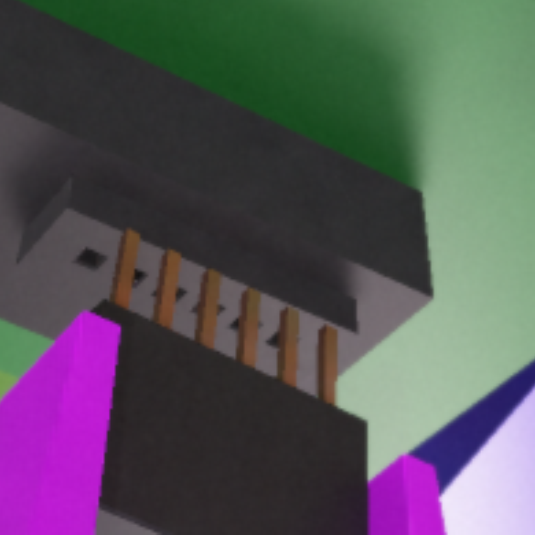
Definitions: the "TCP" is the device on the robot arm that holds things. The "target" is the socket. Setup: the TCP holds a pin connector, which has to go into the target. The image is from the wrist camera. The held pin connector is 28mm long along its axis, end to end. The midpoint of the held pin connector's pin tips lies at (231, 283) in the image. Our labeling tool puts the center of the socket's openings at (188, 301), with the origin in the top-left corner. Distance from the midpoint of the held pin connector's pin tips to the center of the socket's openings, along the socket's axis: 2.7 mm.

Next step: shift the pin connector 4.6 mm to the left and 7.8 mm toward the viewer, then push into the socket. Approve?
No. That move goes the wrong way. Tilt the pin connector's rear end 2 deg to the right, pivoting on its leading end. Move the pin connector 4.6 mm to the left and 7.8 mm away from the viewer. Then slide it straight in.
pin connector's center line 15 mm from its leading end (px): (218, 426)
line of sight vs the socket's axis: 57 deg
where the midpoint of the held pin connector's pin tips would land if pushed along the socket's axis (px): (232, 261)
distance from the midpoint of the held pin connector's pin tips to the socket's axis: 9.0 mm
